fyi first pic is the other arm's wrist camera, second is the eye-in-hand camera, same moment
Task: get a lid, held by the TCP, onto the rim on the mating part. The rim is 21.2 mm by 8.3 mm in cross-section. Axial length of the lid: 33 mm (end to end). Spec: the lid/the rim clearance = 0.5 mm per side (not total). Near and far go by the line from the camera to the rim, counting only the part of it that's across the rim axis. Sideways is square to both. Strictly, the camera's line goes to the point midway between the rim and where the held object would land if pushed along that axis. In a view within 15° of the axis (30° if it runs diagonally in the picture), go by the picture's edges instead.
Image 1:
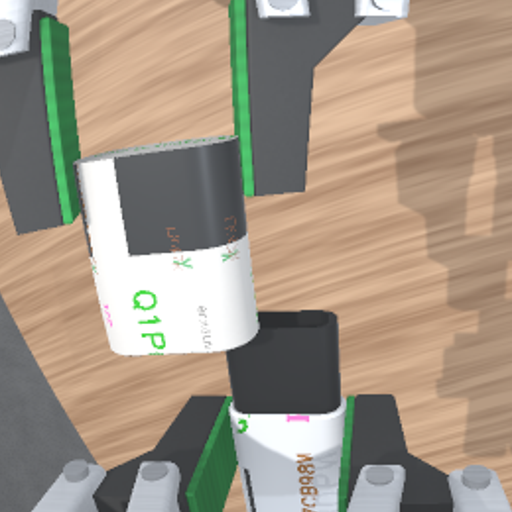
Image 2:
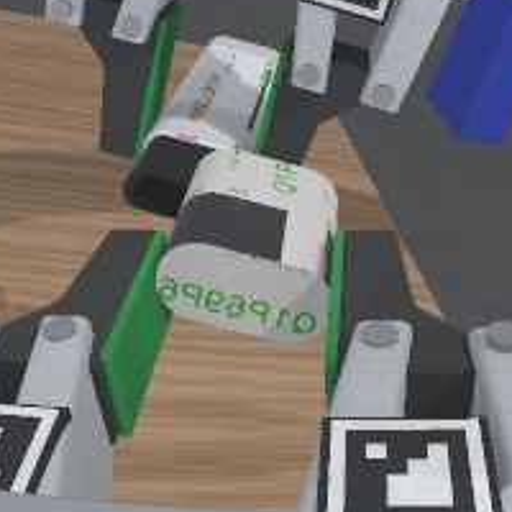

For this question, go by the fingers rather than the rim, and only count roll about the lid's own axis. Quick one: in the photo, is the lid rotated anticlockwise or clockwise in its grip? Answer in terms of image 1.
It's rotated clockwise in its grip.

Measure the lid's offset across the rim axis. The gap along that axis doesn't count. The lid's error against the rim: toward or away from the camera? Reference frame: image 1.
Toward

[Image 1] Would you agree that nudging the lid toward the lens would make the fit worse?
Yes

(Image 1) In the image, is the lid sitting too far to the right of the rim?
No

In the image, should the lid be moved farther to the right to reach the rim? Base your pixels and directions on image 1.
Yes

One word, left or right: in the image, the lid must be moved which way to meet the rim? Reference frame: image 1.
right
